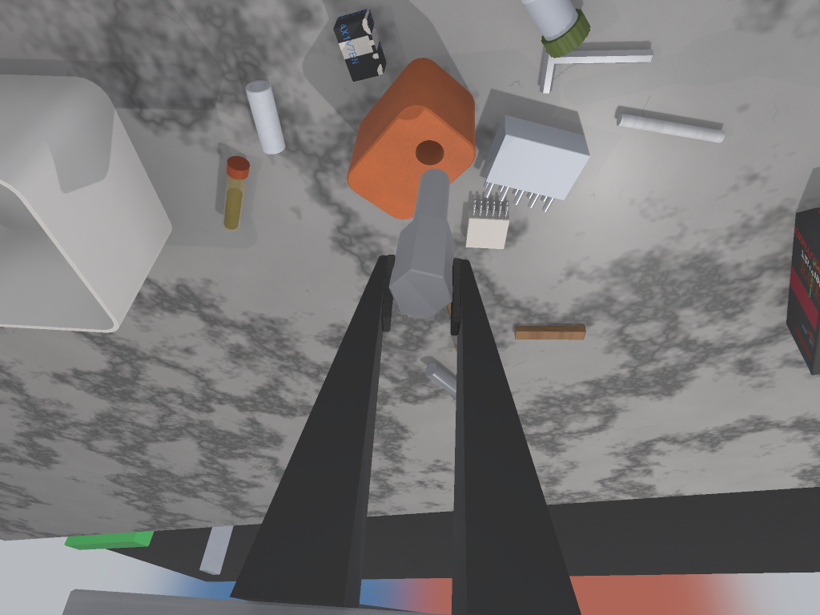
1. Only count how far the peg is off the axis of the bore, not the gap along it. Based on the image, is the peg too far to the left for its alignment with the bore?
No
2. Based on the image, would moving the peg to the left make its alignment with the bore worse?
No
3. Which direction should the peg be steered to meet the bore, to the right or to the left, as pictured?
It should be steered to the left.
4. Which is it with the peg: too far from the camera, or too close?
Too close to the camera, 1.8 mm.
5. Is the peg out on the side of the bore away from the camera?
No
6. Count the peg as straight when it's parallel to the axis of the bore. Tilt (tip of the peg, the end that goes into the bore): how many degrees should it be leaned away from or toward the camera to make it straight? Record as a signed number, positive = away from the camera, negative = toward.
-11°
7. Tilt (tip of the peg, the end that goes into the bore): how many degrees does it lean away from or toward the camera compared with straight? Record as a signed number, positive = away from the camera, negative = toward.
11°
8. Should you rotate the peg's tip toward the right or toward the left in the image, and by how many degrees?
Toward the left, 2°
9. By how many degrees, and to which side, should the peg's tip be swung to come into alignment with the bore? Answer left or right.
2 degrees, left
